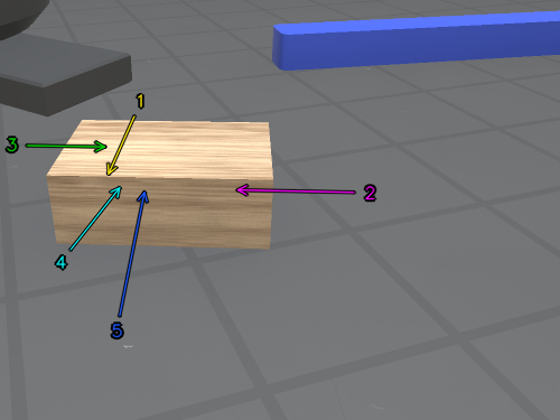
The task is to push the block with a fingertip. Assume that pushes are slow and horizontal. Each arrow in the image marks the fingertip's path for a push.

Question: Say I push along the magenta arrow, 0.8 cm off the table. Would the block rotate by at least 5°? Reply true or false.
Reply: false
